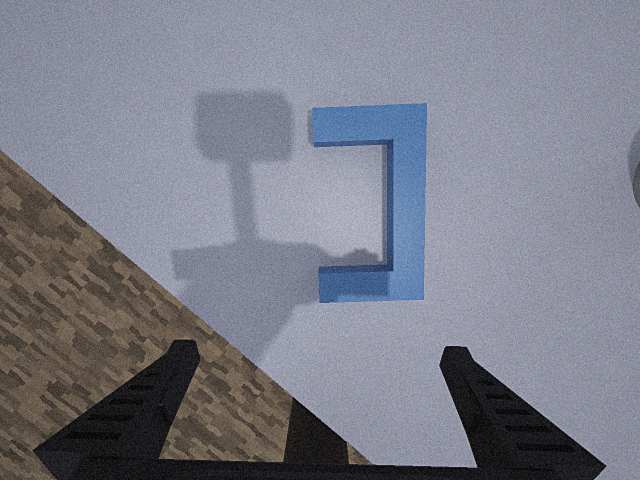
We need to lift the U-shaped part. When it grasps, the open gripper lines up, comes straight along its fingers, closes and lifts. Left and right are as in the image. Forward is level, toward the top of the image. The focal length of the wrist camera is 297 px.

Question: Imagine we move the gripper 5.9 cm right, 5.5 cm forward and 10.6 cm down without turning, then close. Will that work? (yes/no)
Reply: yes

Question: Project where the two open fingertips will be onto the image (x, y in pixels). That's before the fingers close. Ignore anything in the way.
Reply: [336, 204] and [470, 206]

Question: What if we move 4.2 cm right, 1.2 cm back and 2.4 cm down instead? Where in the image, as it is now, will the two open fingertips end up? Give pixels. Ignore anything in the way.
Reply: [306, 348] and [506, 353]

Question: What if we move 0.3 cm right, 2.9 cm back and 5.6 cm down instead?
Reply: [245, 347] and [407, 351]
